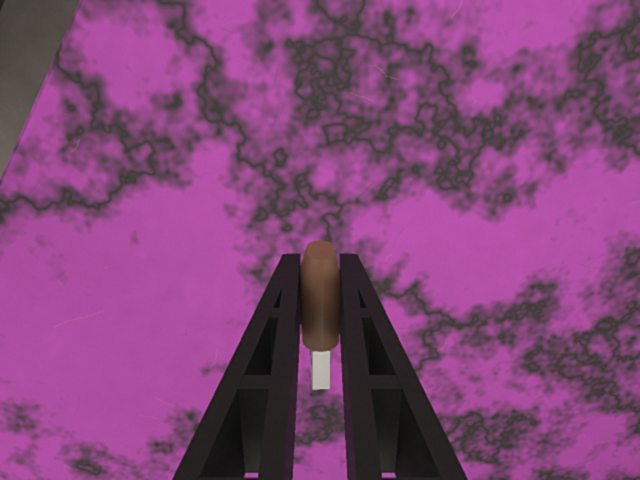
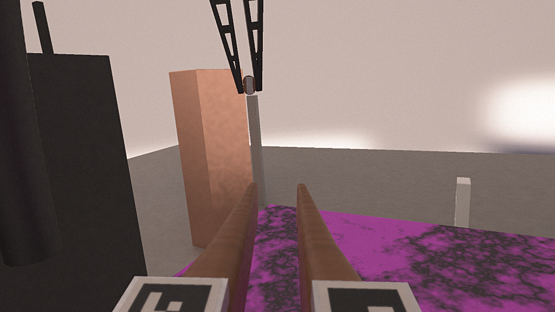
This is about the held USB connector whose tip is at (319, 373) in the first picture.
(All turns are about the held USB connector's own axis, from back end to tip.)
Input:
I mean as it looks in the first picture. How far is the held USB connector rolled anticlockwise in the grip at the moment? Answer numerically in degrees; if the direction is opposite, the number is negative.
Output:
4.3
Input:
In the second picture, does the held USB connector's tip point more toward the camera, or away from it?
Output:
Toward
